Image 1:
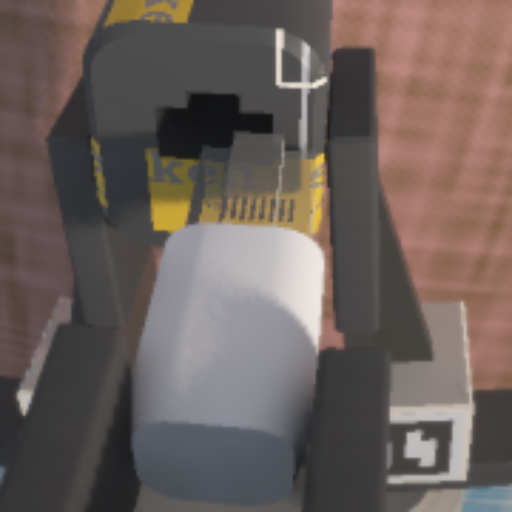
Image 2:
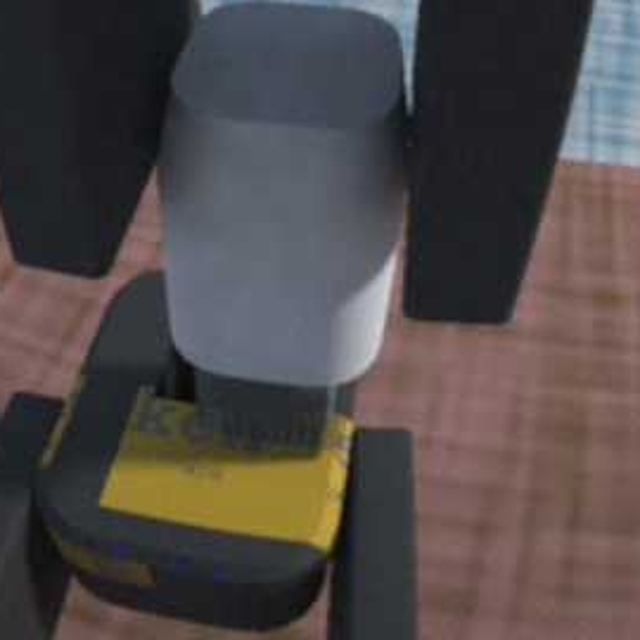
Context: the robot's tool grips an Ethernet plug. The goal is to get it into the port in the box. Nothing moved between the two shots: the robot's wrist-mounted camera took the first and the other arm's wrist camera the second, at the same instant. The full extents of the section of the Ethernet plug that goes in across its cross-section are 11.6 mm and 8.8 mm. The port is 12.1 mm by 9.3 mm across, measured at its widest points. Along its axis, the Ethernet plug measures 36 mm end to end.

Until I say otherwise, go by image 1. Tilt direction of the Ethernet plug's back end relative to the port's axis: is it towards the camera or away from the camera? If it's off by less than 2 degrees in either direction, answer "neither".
neither
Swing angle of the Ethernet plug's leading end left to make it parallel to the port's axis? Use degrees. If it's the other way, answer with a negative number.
-0.5
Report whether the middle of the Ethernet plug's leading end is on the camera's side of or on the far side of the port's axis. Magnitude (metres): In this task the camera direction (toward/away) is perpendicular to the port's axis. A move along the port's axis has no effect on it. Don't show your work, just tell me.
0.003 m to the far side
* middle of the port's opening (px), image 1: [214, 136]
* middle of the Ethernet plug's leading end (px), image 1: [259, 172]
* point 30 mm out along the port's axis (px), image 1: [160, 365]
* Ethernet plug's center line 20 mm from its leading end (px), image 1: [238, 314]
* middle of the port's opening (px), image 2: [229, 377]
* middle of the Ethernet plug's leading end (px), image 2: [276, 412]
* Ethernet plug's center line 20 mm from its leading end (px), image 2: [283, 259]
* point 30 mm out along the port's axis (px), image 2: [215, 121]
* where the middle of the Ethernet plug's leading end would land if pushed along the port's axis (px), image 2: [276, 418]
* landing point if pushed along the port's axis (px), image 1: [261, 165]
